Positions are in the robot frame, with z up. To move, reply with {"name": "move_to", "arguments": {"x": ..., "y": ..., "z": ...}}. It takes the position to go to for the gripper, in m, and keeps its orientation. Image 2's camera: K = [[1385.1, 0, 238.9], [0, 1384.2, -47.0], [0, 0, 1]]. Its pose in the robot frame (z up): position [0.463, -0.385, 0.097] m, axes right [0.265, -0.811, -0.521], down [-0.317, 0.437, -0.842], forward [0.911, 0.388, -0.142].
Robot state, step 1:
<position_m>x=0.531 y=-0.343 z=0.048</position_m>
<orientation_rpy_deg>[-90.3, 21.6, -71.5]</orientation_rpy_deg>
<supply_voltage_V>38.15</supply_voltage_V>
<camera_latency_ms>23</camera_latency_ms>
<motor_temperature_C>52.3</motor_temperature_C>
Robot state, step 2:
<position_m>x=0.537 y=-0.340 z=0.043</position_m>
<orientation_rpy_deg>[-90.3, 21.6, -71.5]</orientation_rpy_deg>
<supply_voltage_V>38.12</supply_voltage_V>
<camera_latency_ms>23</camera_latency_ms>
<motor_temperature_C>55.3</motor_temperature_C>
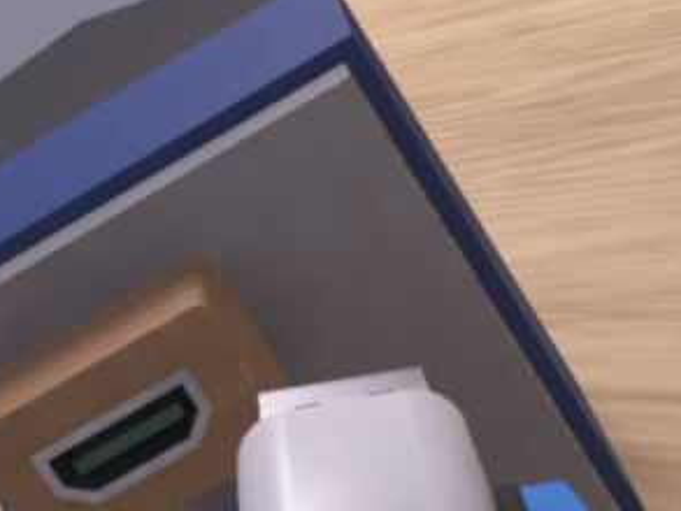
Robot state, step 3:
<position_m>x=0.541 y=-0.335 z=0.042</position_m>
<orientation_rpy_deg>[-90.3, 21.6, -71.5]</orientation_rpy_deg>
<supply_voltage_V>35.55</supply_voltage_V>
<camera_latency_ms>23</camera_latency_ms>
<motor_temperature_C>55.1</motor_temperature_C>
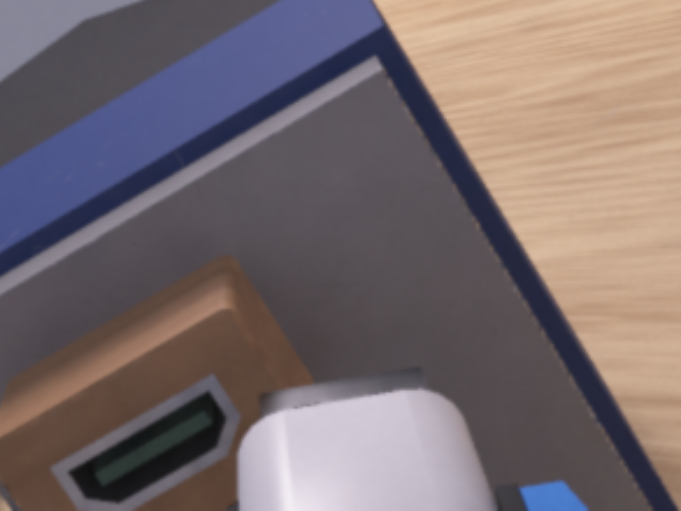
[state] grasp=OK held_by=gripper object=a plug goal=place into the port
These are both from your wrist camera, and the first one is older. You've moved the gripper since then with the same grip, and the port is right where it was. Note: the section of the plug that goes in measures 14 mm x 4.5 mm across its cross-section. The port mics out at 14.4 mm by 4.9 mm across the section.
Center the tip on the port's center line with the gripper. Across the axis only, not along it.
{"name": "move_to", "arguments": {"x": 0.536, "y": -0.319, "z": 0.047}}
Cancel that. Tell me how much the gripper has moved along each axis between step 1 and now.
x=0.010 y=0.008 z=-0.006
